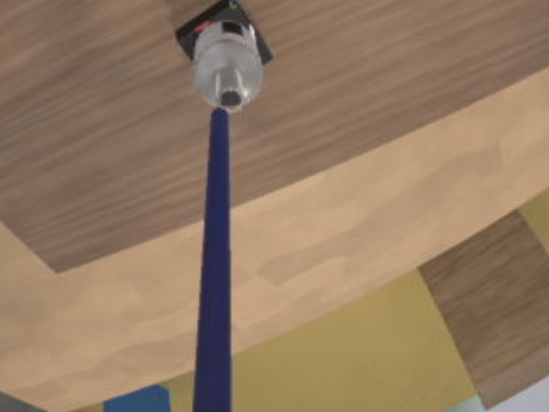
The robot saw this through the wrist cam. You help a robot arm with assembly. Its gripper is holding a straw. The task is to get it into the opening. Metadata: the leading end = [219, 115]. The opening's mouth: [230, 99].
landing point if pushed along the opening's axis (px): [219, 106]
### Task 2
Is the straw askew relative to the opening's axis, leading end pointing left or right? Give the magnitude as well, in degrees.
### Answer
right, 1 degree
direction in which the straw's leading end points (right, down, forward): [0.03, -0.43, 0.90]
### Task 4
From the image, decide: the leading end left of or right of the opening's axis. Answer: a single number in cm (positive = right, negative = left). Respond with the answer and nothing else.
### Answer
-0.57
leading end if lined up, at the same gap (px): [231, 109]
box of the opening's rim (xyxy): [219, 90, 241, 109]
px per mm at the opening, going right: 2.0
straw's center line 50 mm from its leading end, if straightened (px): [221, 168]
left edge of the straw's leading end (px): [210, 116]
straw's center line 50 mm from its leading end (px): [218, 168]
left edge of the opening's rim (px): [219, 100]
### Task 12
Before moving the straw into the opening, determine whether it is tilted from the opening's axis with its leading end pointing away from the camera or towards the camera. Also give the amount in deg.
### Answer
0 degrees
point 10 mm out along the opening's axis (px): [231, 107]
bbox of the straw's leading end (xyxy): [210, 107, 228, 123]
